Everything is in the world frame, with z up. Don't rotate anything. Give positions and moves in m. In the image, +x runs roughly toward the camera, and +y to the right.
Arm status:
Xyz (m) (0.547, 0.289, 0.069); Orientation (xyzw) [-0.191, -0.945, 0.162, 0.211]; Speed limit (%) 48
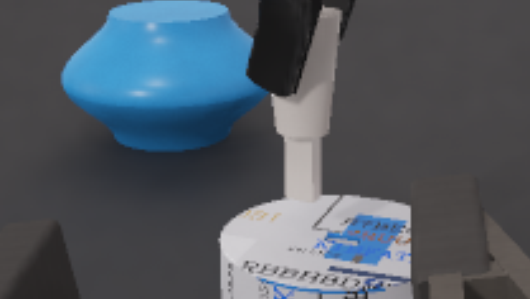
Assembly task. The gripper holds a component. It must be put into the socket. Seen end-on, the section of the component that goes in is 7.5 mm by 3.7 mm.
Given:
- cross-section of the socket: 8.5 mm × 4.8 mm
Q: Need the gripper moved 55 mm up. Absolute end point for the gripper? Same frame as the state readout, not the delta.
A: (0.547, 0.289, 0.124)

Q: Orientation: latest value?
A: [-0.191, -0.945, 0.162, 0.211]
